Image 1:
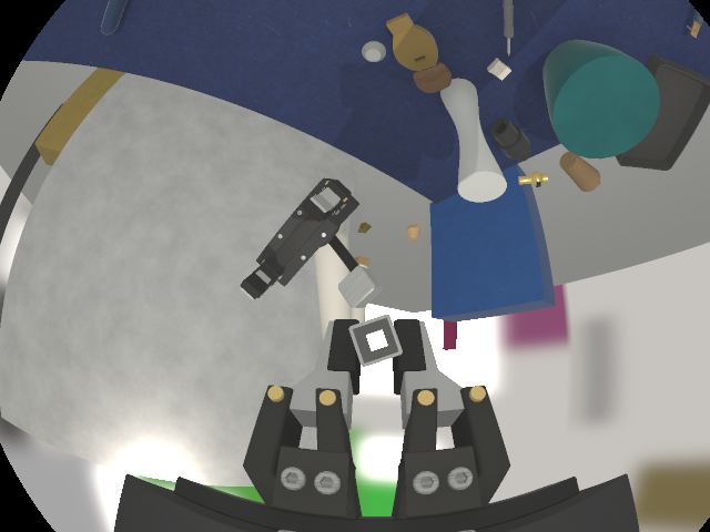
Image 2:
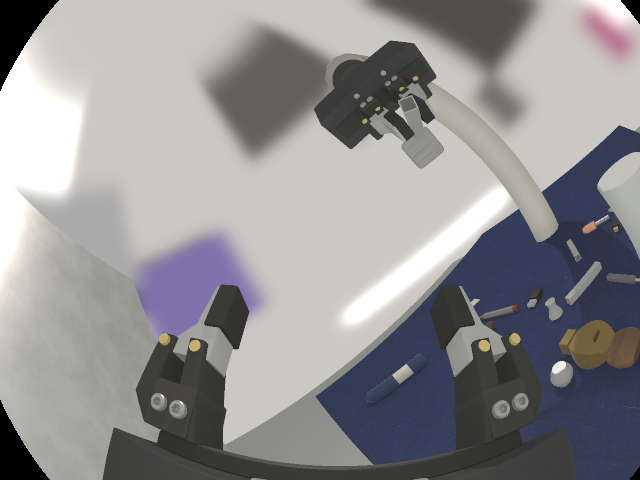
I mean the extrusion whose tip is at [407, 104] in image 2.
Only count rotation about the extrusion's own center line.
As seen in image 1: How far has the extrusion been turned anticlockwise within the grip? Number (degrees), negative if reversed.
19

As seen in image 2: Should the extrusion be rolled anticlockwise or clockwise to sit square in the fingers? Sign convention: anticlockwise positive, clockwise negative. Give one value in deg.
19

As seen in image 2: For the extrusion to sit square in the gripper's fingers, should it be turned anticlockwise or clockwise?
Anticlockwise

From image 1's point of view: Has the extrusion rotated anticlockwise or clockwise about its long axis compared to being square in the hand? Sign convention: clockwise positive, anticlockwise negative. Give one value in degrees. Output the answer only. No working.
-19
